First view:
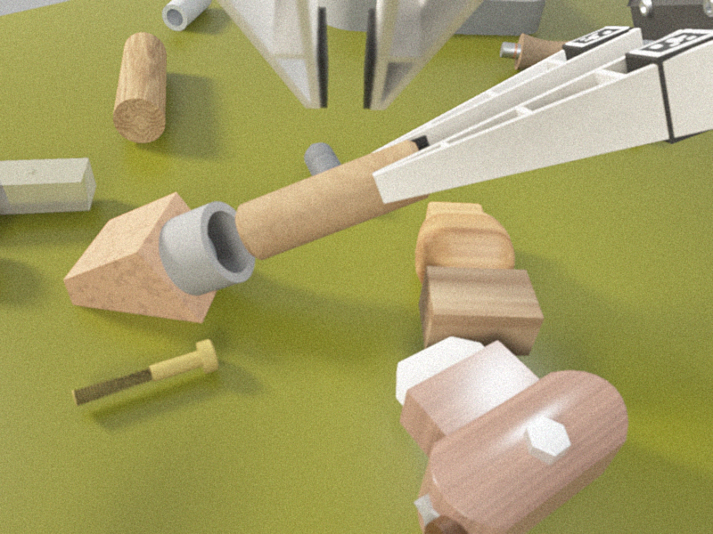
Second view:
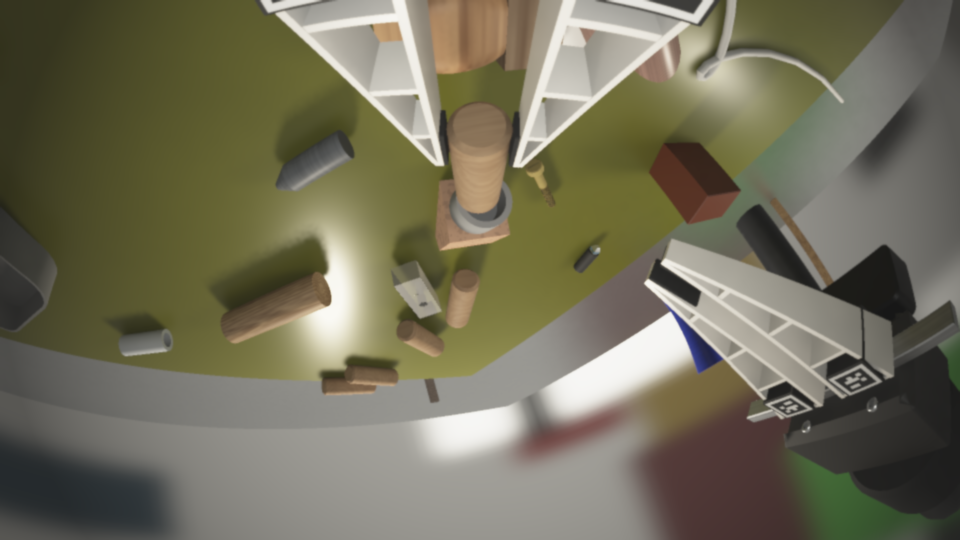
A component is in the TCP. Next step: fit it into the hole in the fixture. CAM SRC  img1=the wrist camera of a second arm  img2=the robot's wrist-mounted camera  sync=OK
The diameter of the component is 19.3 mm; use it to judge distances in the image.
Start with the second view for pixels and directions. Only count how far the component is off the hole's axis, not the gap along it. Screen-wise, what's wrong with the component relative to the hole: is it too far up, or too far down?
It's too far up on the screen.
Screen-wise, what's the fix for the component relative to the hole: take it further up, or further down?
Take it further down on the screen.
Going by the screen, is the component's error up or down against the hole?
The error is up on the screen.
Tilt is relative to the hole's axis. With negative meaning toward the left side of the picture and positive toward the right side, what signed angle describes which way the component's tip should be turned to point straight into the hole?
-15°
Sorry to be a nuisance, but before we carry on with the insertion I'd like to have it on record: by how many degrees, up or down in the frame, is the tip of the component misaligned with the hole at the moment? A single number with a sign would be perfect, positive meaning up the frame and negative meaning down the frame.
-4°
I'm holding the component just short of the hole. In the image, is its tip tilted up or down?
Down
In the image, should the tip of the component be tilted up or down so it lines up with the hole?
up
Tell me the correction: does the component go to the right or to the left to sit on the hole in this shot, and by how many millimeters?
To the right, 4.4 millimeters
